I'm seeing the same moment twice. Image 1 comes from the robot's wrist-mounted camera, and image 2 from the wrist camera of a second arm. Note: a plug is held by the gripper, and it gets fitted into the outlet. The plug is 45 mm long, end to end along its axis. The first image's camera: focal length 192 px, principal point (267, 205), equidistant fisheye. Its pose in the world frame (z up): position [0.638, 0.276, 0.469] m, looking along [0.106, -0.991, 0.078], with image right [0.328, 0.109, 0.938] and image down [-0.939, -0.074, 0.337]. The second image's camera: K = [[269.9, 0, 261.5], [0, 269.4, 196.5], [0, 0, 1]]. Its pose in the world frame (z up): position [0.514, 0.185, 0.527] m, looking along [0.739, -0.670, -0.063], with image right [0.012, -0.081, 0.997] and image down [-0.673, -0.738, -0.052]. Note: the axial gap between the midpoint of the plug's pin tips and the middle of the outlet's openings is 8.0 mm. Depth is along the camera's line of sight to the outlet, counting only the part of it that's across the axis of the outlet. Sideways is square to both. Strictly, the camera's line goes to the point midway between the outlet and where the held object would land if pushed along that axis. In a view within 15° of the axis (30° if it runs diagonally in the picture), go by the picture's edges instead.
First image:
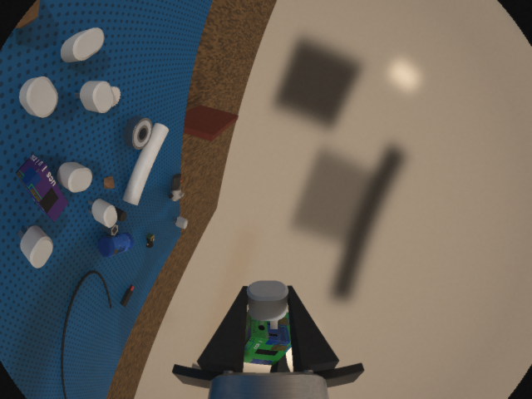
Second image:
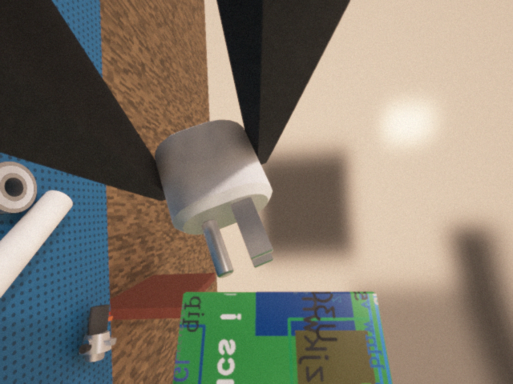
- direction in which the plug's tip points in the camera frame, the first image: [0.01, 0.95, 0.32]

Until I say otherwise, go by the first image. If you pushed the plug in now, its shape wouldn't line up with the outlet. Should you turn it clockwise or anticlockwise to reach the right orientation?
Turn it anticlockwise.

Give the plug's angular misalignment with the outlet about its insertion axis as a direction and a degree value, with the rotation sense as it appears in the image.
clockwise 4 deg

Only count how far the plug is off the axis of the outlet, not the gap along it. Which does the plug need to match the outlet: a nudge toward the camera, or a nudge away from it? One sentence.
It needs a nudge away from the camera.

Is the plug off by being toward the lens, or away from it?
Toward the lens, 1.3 mm.
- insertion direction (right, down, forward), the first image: [-0.36, 0.90, 0.26]
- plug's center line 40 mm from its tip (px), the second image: (205, 155)
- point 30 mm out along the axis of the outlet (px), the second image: (256, 196)
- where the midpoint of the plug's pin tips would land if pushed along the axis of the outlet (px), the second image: (245, 297)

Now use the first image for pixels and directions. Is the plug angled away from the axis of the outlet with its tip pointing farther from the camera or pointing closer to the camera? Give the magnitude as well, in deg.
farther, 12°

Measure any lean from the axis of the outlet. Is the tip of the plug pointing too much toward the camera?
No
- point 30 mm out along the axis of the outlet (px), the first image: (280, 309)
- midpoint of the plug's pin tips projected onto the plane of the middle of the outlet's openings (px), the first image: (264, 328)
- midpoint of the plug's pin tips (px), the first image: (267, 323)
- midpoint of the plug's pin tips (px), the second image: (246, 267)
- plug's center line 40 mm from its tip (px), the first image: (267, 293)

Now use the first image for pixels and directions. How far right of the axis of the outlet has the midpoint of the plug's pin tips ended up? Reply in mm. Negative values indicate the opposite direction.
-2.5

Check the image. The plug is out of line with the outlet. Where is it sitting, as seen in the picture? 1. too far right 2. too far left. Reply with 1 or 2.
2
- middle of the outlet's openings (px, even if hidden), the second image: (256, 297)

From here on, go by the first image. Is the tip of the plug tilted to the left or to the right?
The tip is tilted to the right.

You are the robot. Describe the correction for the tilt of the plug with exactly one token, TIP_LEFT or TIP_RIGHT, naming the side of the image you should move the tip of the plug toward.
TIP_LEFT
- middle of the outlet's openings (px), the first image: (267, 328)
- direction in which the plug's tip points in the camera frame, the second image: [0.37, 0.84, -0.39]

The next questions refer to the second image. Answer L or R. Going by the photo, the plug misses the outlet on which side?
L

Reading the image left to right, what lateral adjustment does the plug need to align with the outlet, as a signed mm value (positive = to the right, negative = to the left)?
+2.8 mm
